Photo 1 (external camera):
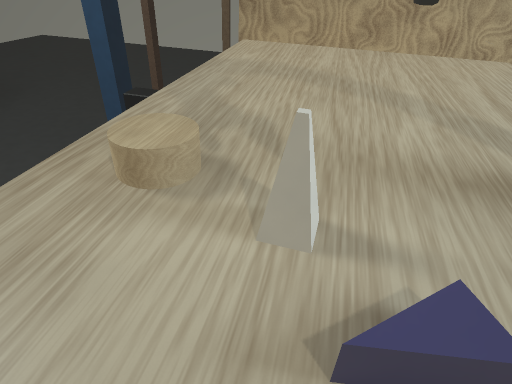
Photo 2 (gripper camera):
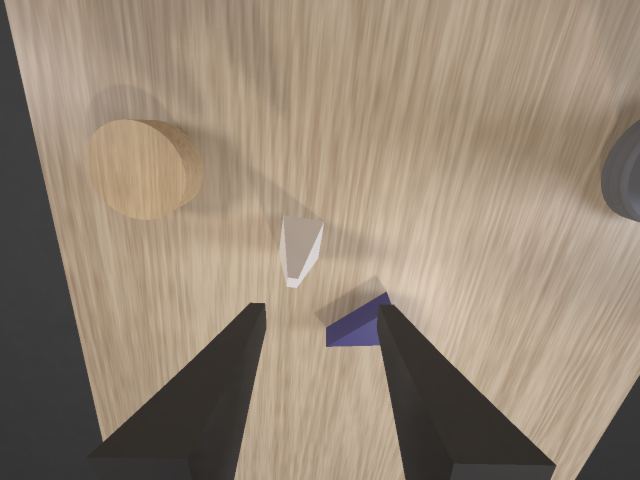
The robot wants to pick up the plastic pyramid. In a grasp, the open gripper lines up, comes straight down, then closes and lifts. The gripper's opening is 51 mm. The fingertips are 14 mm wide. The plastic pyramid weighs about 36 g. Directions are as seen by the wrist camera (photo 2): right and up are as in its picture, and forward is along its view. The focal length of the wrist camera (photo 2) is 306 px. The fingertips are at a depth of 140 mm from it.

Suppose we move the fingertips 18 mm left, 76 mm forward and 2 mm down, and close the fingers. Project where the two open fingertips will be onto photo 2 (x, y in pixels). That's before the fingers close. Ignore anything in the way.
(259, 291) and (331, 291)

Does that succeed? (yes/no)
no

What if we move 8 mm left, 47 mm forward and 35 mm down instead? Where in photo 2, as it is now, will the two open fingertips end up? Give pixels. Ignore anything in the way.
(267, 352) and (350, 353)

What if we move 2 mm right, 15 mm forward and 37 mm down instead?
(275, 380) and (376, 382)
